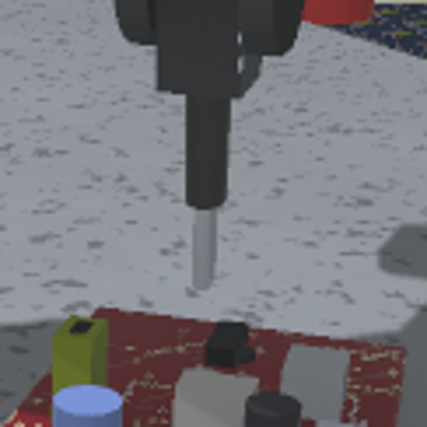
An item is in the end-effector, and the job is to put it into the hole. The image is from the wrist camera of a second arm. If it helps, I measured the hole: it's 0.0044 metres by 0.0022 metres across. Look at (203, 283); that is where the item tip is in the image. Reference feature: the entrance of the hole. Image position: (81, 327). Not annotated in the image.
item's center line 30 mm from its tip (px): (210, 36)
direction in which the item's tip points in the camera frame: [0.01, 0.91, 0.41]
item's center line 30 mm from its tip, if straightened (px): (218, 31)
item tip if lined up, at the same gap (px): (82, 273)
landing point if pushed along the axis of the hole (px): (200, 338)
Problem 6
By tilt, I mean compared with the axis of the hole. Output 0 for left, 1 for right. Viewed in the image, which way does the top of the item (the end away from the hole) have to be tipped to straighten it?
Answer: 1
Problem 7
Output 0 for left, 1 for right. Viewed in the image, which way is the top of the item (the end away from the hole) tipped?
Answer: 0
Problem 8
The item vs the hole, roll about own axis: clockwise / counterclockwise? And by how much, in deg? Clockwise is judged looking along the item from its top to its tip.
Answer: Can't tell exactly from this view: somewhere between 36° clockwise and 11° counterclockwise. I'd look again from closer, or from another side.
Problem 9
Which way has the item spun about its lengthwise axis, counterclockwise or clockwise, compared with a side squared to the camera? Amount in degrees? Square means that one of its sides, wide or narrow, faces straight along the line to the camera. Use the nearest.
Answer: Unclear from this view: somewhere between 44° clockwise and 4° counterclockwise. A closer look or another angle would help.
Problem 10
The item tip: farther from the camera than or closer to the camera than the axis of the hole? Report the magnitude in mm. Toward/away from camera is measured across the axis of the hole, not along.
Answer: closer, 1.6 mm
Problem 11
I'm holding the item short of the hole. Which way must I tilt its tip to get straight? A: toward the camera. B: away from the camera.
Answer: A
